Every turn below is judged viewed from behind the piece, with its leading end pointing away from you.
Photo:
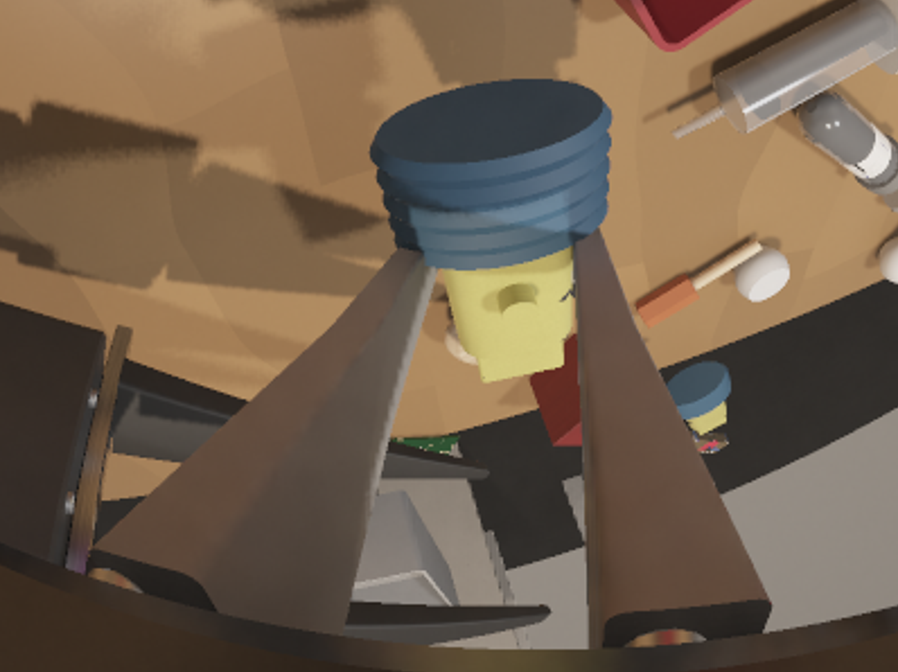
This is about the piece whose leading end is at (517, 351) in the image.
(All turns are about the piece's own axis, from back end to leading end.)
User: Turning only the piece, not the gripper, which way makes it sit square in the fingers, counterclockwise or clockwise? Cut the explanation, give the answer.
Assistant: clockwise

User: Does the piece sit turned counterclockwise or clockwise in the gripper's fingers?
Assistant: counterclockwise
